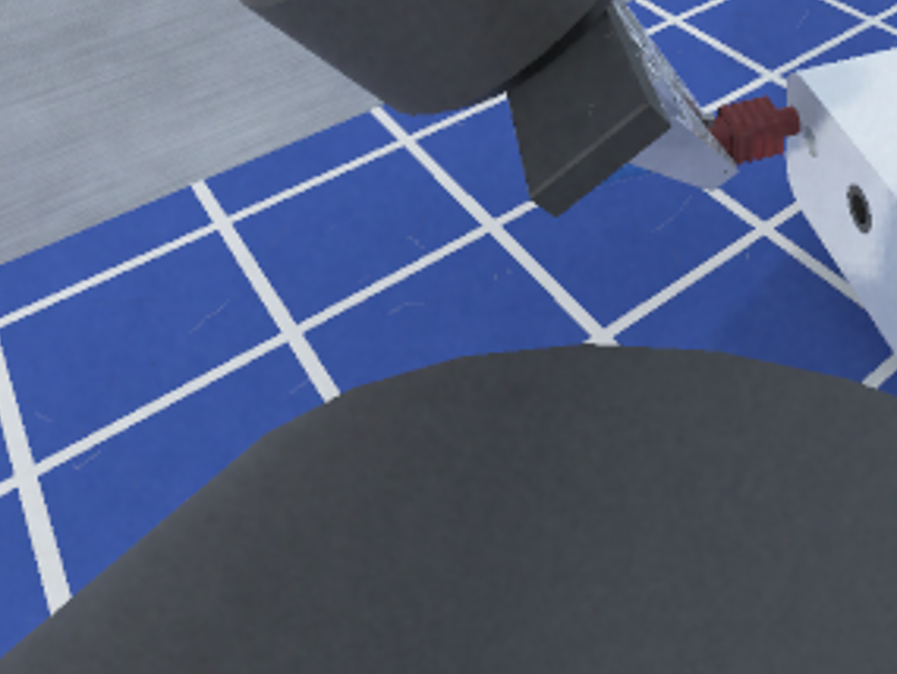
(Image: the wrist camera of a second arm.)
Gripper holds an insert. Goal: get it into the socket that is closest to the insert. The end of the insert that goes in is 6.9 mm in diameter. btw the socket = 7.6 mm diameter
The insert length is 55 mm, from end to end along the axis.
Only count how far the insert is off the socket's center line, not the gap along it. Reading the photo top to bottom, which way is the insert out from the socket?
Toward the top
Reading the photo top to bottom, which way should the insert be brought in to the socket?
Toward the bottom
